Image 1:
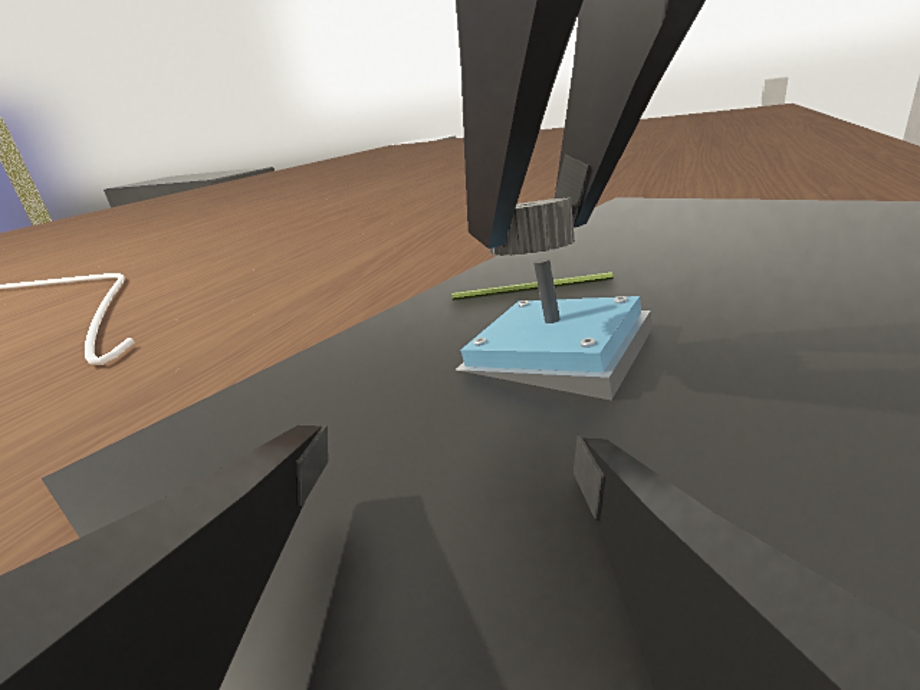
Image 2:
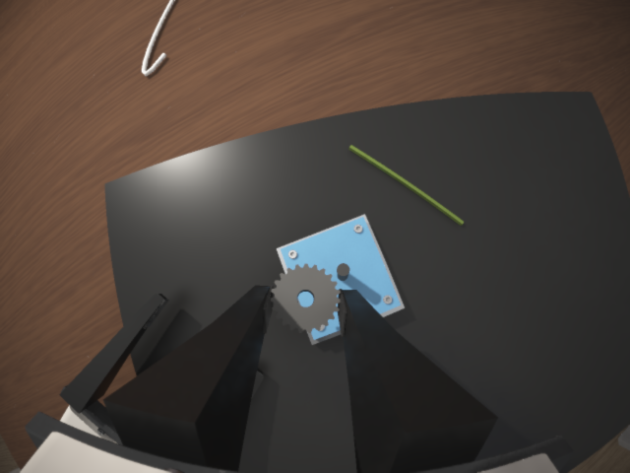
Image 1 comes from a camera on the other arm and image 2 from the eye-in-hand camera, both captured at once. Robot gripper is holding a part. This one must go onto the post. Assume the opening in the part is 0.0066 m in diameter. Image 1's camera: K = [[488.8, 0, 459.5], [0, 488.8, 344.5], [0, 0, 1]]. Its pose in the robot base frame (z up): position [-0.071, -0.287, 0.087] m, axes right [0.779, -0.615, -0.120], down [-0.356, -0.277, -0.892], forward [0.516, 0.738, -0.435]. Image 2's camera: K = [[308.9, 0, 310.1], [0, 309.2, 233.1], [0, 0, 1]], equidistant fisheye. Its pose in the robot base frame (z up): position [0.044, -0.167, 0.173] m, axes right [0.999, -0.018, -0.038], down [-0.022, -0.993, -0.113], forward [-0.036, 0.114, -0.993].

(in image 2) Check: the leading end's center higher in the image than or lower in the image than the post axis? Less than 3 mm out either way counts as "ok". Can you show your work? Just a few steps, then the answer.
Leading end at (305, 299), post at (343, 269)
Gap along the axis ≈ 9.8 mm
Pushed straight on, it lands at (307, 300)
Its miss has a component of 30.1 px down in the image
Scale that way ≈ 2.22 px/mm
Offset = 30.1 / 2.22 = 13.6 mm
=> Lower

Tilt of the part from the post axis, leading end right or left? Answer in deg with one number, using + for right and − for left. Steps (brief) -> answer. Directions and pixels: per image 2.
Leading end at (305, 299)
10 mm back along its center line: (305, 298)
If it were straight, that would be at (302, 298)
The difference has a component of 2.8 px right
At about 2.59 px/mm, that's 2.8 / 2.59 = 1.1 mm
Its rear end leans asin(1.1 / 10) = 6° that way, so its leading end points left
=> -6

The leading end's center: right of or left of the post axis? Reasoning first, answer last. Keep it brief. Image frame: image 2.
Leading end at (305, 299), post at (343, 269)
Gap along the axis ≈ 9.8 mm
Pushed straight on, it lands at (307, 300)
Its miss has a component of 35.7 px left
Scale that way ≈ 2.23 px/mm
Offset = 35.7 / 2.23 = 16.0 mm
=> Left

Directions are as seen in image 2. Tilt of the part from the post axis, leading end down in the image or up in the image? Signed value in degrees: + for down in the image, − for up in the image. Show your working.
Leading end at (305, 299)
10 mm back along its center line: (305, 298)
If it were straight, that would be at (302, 298)
The difference has a component of 0.0 px up in the image
At about 2.59 px/mm, that's 0.0 / 2.59 = 0.0 mm
Its rear end leans asin(0.0 / 10) = 0° that way
=> 0
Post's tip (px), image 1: (541, 260)
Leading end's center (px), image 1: (531, 247)
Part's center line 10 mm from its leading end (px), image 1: (528, 214)
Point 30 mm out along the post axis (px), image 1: (525, 174)
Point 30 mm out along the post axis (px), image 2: (344, 258)
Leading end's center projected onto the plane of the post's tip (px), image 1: (537, 277)

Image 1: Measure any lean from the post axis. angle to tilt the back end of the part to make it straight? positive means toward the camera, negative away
+4°

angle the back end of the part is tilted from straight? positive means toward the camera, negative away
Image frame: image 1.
-4°

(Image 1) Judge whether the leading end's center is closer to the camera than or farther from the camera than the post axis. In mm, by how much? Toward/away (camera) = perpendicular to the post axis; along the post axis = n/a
20.8 mm closer

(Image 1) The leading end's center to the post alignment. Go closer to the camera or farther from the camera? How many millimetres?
20.8 mm farther
